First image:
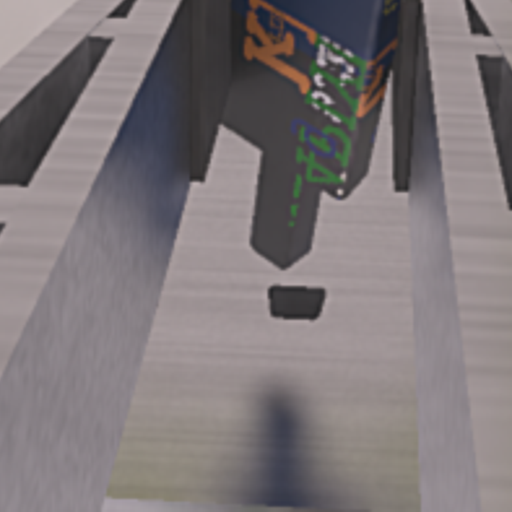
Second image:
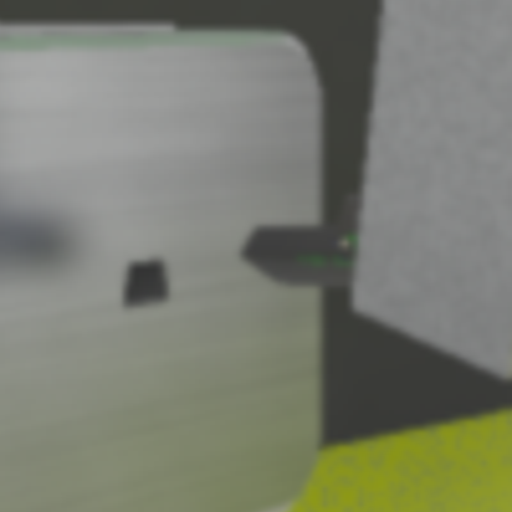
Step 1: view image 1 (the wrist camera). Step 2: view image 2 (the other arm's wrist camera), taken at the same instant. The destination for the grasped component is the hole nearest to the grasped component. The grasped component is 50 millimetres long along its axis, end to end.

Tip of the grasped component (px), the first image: (277, 250)
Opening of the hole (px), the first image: (296, 302)
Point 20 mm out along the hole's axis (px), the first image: (297, 181)
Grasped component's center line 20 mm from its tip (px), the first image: (296, 125)
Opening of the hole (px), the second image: (146, 282)
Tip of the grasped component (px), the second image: (260, 253)
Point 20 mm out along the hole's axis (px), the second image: (302, 298)
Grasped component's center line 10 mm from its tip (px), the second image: (335, 254)
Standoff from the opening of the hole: 13.3 mm
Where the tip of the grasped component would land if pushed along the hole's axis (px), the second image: (158, 244)
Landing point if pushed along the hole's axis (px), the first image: (277, 329)
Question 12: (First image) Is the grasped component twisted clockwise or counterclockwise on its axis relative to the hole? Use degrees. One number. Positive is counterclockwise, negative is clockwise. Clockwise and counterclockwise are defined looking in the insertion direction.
-32
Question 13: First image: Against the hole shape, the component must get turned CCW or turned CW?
CCW
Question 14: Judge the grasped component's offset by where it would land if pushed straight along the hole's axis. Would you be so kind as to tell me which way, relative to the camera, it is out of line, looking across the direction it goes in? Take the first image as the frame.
Toward the camera
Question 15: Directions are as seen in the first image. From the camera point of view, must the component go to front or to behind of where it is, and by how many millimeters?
To behind, 3.5 mm
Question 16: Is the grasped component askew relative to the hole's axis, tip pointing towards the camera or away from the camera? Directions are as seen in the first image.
Away
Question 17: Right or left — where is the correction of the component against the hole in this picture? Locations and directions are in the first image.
Right
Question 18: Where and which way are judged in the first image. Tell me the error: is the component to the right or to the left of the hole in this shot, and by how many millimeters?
To the left, 2.1 millimeters
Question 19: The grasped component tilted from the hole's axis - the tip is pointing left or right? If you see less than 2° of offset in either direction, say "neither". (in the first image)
Left
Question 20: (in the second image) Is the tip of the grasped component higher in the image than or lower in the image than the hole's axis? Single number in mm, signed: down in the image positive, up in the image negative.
-3.9
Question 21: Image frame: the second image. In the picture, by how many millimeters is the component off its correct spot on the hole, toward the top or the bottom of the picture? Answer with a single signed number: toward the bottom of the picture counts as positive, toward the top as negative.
-3.9 mm
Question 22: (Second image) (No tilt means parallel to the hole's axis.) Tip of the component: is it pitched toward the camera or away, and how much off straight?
Away, 6°
